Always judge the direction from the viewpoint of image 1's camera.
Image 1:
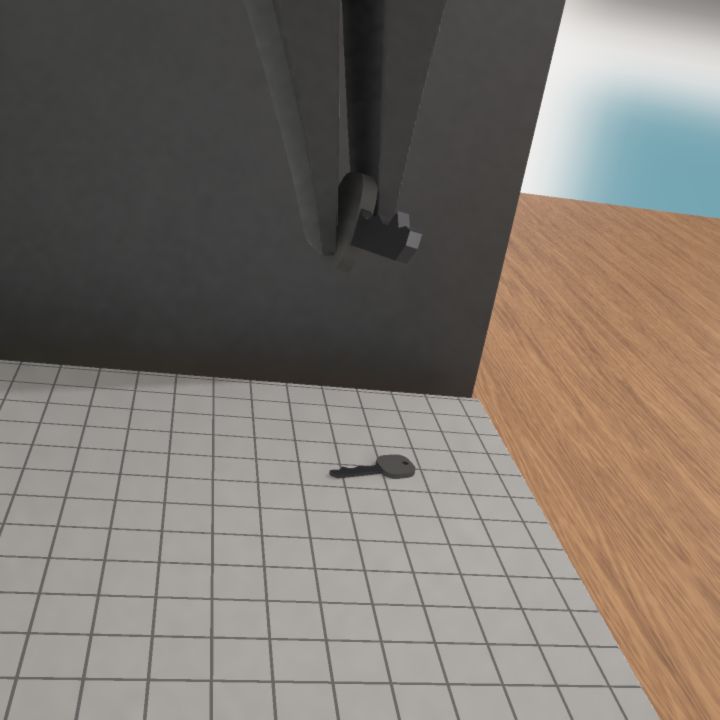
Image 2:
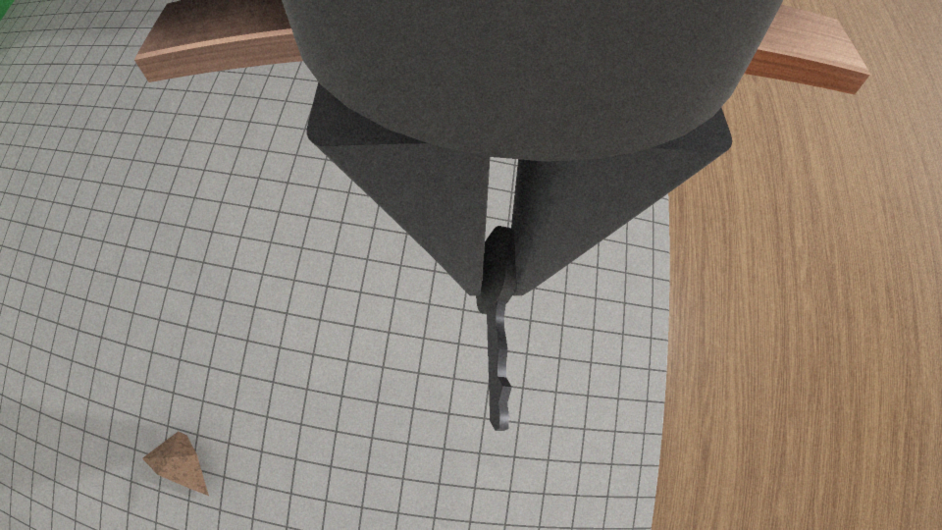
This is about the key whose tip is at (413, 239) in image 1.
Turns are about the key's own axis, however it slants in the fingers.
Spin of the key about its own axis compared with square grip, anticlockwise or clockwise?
Clockwise
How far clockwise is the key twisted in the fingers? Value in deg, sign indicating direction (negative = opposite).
20
